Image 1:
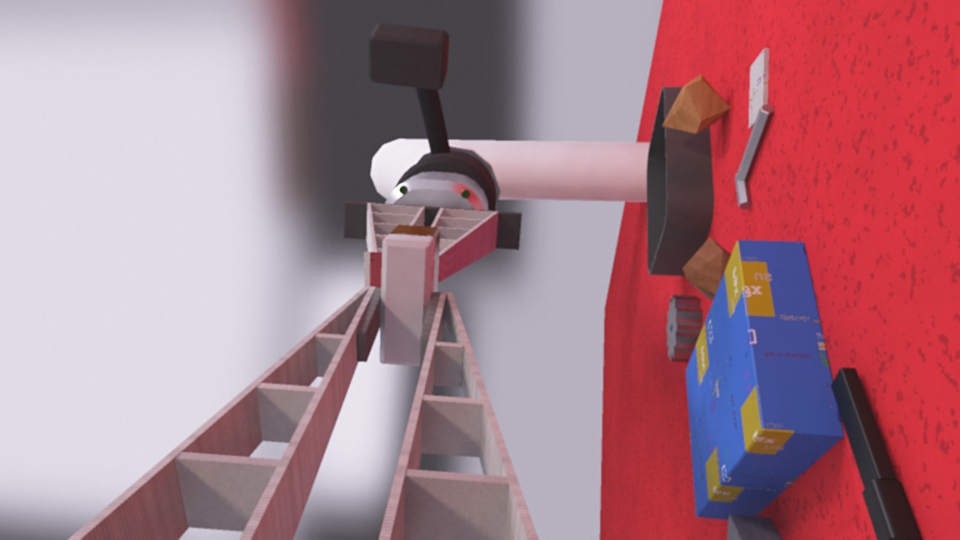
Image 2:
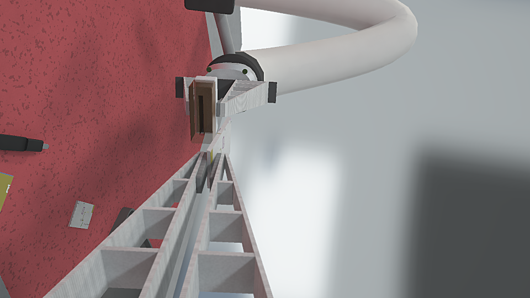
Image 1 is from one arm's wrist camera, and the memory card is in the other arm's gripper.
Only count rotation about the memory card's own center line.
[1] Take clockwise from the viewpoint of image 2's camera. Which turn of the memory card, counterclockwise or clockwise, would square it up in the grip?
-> counterclockwise
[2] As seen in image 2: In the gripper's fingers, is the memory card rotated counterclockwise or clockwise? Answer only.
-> clockwise
